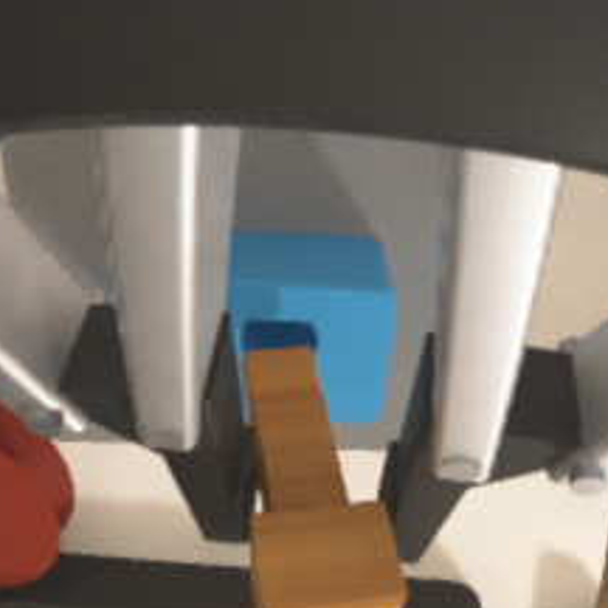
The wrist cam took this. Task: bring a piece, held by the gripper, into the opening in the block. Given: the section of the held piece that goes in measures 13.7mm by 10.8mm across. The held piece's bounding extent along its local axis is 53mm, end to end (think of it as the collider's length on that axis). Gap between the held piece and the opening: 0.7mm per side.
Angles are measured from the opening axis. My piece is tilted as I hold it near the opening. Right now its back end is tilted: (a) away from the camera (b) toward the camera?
a

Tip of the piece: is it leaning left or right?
Left.

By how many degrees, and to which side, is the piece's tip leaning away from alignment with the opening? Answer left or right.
11.0 degrees, left
